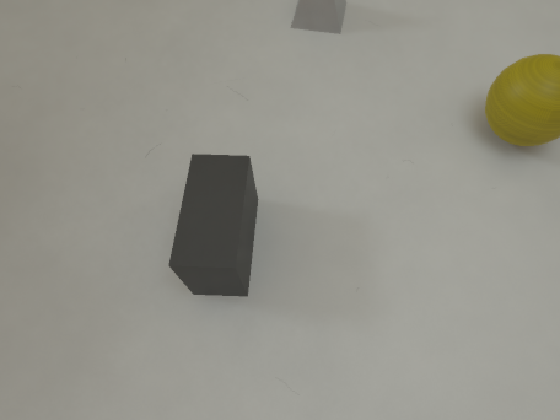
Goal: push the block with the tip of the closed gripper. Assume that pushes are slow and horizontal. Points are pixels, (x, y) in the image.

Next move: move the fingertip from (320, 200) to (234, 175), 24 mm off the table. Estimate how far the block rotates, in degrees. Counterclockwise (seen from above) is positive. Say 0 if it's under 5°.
33
